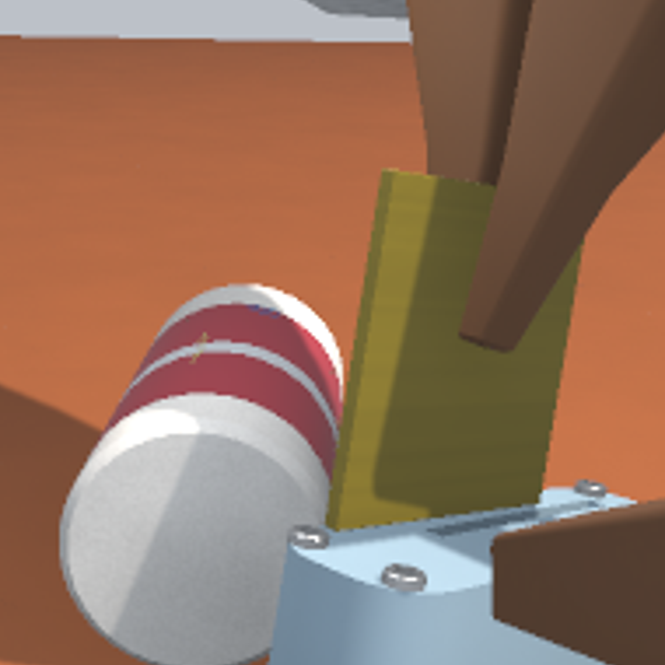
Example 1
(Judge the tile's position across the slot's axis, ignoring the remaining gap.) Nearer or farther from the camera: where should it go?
farther

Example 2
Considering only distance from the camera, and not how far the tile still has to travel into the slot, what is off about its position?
It is too close to the camera

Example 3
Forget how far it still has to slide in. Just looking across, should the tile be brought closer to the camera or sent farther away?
farther away

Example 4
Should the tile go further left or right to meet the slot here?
right

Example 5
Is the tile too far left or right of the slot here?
left

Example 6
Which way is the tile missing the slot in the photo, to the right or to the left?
It's missing it to the left.
